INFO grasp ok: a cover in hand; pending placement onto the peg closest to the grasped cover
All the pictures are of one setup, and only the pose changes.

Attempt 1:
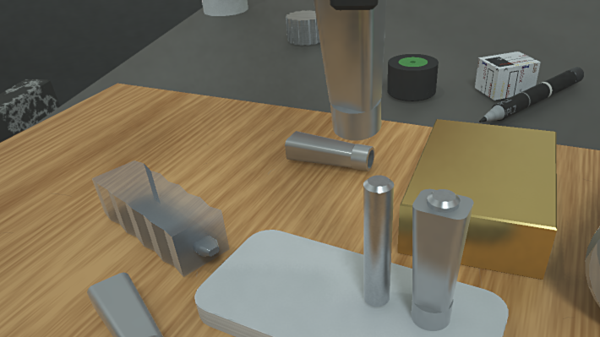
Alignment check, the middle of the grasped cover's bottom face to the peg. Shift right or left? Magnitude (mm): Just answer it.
6.0 mm right

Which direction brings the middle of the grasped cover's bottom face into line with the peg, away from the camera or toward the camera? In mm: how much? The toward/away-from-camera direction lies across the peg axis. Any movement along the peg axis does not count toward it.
2.1 mm away

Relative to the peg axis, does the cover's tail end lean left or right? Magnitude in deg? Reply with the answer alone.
2° left

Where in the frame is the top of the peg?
[378, 180]

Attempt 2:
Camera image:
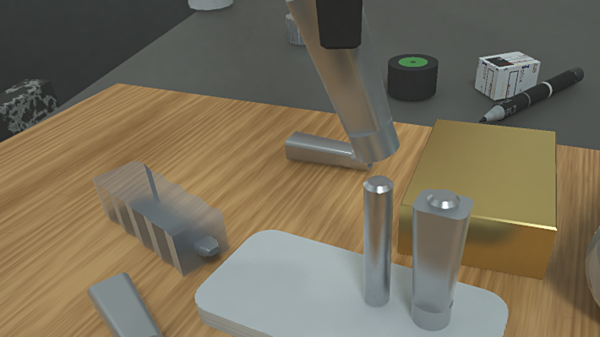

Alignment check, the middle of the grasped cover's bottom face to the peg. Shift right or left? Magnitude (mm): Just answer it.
0.4 mm right

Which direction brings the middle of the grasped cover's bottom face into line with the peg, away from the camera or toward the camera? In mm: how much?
1.8 mm toward

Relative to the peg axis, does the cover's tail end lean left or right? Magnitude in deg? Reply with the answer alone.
18° left

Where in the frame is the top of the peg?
[378, 180]

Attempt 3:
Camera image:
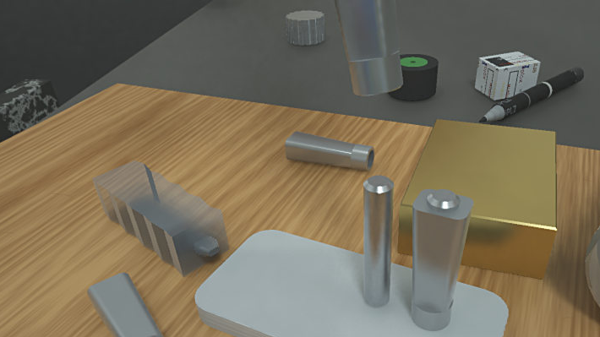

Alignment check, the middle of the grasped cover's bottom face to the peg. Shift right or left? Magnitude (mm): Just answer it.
0.5 mm right

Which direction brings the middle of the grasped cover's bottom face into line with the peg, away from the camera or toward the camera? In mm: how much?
1.3 mm toward

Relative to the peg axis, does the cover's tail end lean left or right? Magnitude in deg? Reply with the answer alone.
9° left

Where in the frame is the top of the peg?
[378, 180]
